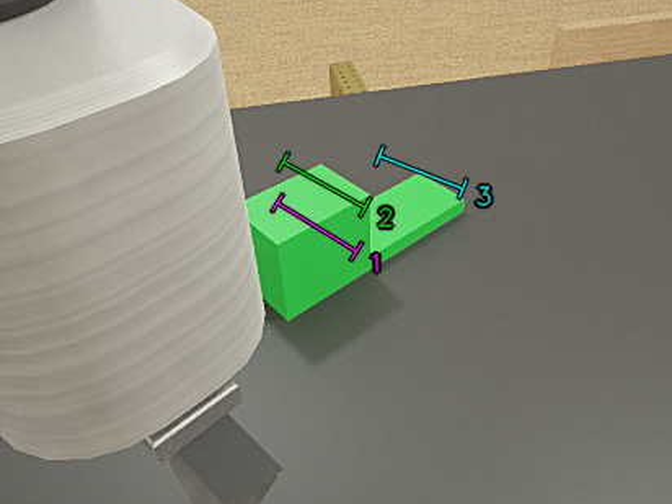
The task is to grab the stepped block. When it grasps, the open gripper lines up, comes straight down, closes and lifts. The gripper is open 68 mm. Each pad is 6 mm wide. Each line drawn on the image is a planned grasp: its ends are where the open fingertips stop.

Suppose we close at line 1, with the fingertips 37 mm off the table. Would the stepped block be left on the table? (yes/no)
no
